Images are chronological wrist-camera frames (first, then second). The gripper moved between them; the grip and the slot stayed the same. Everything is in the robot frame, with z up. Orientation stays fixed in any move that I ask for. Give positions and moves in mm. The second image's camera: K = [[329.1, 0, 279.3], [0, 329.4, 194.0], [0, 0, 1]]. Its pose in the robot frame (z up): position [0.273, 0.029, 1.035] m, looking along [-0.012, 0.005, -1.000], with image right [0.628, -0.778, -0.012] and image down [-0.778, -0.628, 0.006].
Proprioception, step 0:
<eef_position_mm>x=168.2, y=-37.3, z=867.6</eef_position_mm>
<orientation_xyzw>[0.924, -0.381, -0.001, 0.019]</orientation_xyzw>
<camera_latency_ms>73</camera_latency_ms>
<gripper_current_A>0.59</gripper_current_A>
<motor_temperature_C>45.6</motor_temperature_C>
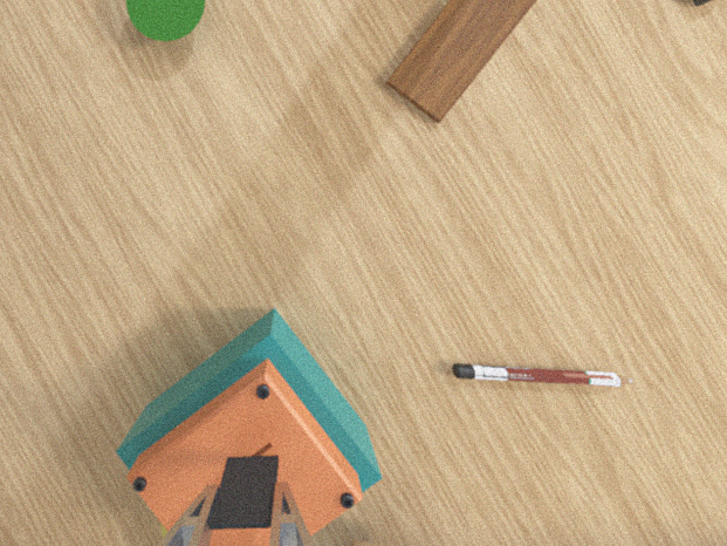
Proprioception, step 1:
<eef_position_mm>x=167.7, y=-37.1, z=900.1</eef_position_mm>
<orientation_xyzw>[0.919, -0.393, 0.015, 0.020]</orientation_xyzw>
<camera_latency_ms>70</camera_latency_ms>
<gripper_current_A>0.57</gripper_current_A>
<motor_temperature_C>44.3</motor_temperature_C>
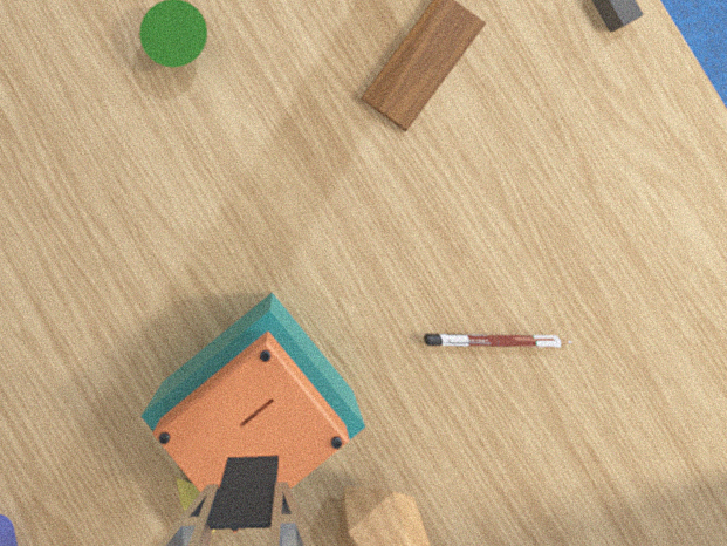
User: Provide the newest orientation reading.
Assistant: [0.919, -0.393, 0.015, 0.020]

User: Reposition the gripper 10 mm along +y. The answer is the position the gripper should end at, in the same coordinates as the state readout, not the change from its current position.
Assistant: x=167.7, y=-27.1, z=900.1

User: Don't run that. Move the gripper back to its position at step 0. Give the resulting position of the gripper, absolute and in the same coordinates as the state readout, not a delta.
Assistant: x=168.2, y=-37.3, z=867.6
